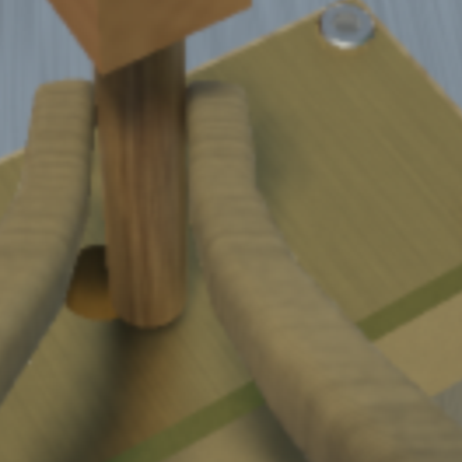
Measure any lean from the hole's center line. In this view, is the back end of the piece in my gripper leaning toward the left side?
Yes

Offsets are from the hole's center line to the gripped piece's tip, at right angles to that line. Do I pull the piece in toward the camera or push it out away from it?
Push it out away from the camera, 3 mm.

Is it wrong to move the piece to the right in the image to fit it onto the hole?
Yes

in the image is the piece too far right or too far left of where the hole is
too far right
